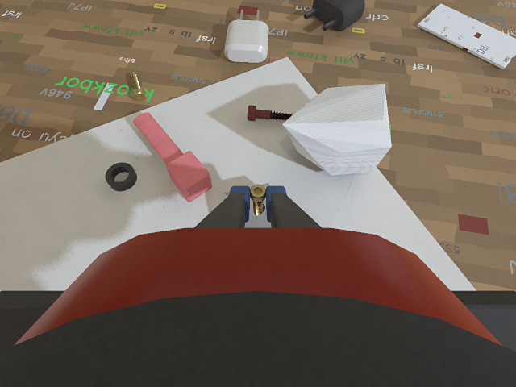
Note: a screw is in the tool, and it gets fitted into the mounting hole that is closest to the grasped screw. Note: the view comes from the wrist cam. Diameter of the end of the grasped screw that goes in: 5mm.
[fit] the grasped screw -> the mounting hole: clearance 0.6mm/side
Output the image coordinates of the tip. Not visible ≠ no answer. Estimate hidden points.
[257, 211]
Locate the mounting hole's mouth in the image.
[259, 207]
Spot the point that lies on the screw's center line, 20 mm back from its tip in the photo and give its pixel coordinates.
[257, 193]
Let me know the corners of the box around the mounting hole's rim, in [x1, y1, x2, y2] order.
[254, 202, 265, 212]
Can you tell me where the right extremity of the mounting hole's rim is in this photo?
[265, 207]
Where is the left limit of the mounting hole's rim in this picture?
[254, 207]
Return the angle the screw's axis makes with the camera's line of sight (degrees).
26°
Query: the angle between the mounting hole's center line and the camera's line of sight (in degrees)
26°
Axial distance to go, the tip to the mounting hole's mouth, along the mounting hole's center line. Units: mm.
6 mm
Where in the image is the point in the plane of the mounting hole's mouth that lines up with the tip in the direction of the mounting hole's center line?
[257, 216]
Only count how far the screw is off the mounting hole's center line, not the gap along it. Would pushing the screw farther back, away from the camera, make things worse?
No
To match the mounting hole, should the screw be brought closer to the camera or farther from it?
Farther
